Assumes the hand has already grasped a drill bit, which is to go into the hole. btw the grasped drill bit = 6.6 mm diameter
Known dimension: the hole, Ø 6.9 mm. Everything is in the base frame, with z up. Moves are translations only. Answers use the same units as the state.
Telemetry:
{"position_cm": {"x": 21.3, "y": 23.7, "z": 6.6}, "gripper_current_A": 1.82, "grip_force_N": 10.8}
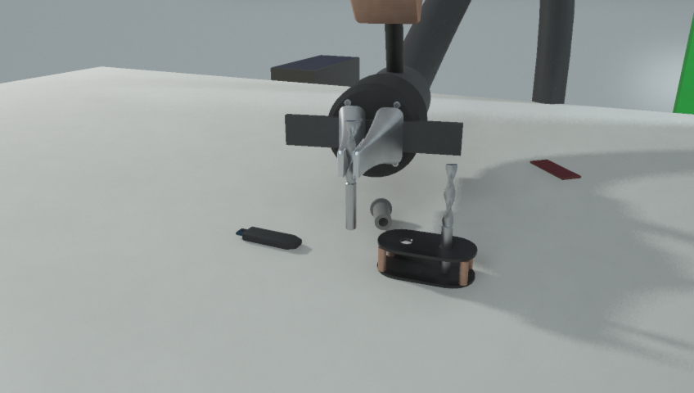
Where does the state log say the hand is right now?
{"x": 21.3, "y": 23.7, "z": 6.6}

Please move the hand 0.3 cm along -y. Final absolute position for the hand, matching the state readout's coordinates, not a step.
{"x": 21.3, "y": 23.4, "z": 6.6}

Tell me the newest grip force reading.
10.8 N
